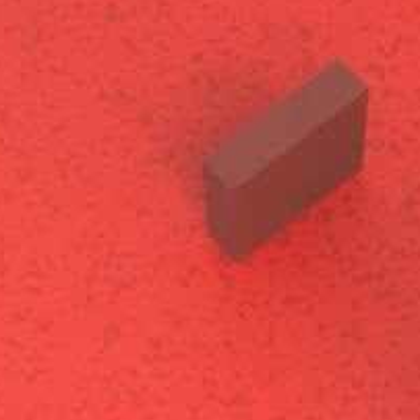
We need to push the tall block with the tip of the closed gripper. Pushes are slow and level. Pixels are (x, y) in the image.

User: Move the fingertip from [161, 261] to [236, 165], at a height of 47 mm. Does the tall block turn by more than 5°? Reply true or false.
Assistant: true
